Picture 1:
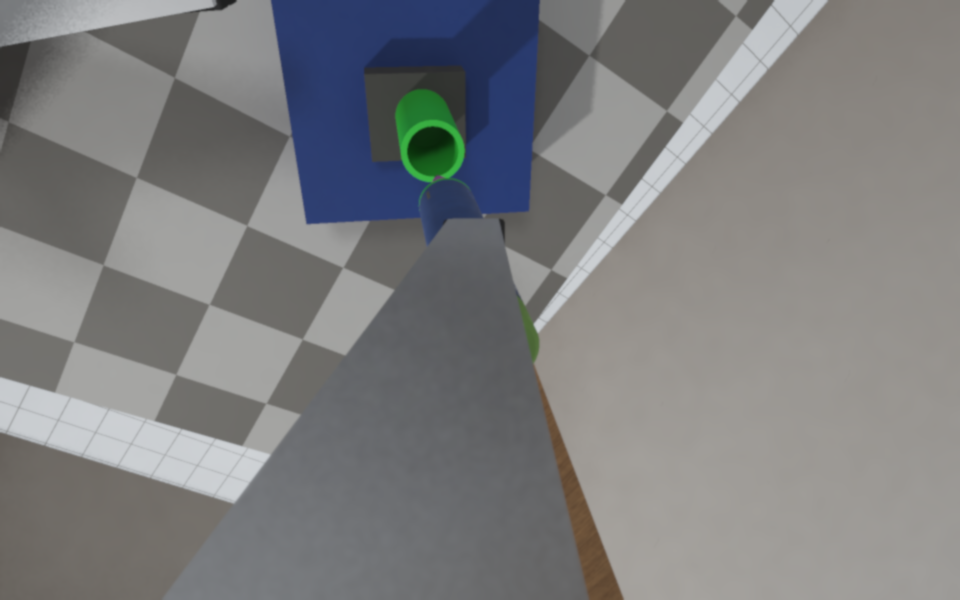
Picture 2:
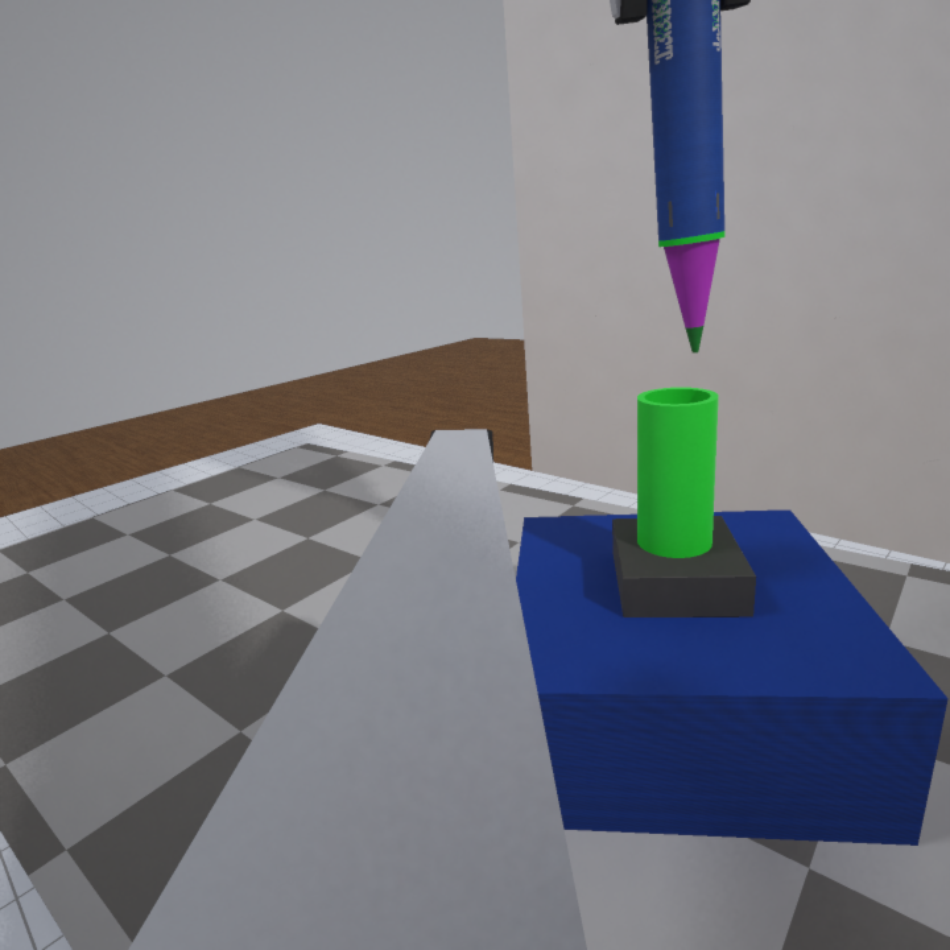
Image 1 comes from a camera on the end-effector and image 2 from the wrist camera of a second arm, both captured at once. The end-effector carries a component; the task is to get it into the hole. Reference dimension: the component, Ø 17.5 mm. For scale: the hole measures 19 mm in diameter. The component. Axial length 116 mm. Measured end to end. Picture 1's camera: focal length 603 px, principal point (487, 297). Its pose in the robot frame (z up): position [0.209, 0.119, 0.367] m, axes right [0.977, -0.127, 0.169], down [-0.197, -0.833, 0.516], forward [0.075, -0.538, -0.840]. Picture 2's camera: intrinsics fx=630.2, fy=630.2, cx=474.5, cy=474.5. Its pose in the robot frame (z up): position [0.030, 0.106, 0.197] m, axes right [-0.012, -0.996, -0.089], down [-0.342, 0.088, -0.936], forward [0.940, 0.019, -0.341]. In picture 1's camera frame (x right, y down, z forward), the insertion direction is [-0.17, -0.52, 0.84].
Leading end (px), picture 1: (437, 176)
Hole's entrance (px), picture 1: (432, 151)
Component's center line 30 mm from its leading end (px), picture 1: (446, 204)
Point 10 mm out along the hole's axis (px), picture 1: (435, 160)
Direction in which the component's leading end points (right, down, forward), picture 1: [-0.17, -0.46, 0.87]
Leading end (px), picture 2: (695, 352)
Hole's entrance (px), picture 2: (677, 396)
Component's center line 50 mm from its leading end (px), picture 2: (688, 166)
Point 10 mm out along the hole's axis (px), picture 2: (677, 363)
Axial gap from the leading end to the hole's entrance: 12.8 mm
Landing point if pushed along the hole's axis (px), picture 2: (694, 395)
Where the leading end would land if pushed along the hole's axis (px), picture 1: (434, 164)
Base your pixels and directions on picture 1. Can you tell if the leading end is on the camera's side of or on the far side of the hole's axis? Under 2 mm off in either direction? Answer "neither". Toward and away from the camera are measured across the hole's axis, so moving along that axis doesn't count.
Far side
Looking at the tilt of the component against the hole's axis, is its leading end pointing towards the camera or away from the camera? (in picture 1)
Away
